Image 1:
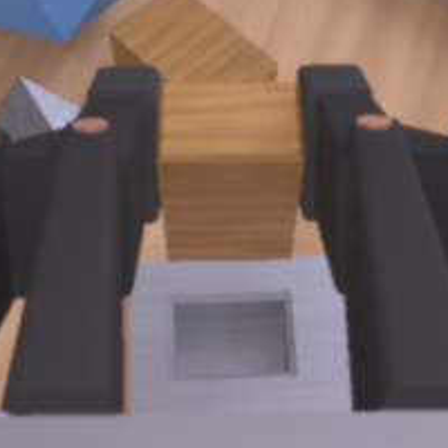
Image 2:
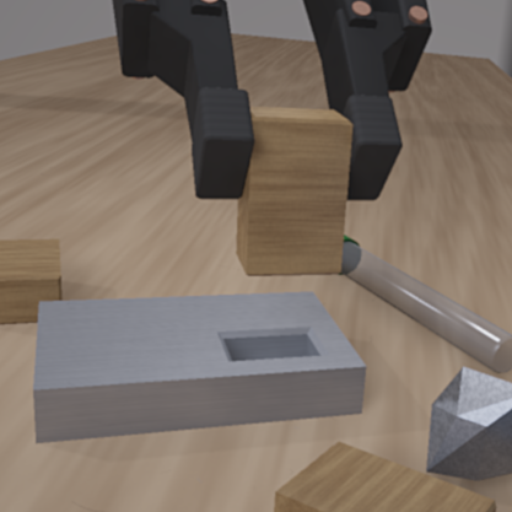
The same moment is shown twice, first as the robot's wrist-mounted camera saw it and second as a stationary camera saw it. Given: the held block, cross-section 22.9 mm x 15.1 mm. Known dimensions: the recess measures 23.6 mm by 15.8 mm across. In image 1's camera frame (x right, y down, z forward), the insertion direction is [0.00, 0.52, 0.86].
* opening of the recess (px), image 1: [230, 334]
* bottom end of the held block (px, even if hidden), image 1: [228, 226]
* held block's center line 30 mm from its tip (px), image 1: [229, 143]
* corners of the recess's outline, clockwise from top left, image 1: [172, 301], [284, 297], [290, 369], [173, 373]
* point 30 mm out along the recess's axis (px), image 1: [231, 274]
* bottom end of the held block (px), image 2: [287, 265]
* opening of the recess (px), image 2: [272, 343]
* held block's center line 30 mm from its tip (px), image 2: [294, 144]
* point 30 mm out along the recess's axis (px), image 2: [278, 236]
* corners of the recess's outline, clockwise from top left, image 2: [223, 333], [307, 329], [322, 353], [233, 358]
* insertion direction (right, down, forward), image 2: [-0.09, 0.94, 0.34]
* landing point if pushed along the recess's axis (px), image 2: [281, 362]
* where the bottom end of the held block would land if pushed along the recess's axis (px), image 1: [228, 282]
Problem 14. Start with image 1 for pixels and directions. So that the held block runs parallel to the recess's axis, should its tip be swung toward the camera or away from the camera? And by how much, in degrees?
0°
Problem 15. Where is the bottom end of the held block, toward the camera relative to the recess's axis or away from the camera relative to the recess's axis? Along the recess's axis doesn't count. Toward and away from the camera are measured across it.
away
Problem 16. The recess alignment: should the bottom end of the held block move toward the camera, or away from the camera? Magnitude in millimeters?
toward, 11.6 mm
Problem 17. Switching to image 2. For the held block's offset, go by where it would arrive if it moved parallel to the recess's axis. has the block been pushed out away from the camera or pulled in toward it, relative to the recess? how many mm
pulled in toward the camera, 11.3 mm
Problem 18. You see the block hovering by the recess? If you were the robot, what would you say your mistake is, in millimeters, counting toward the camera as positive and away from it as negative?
+11.3 mm
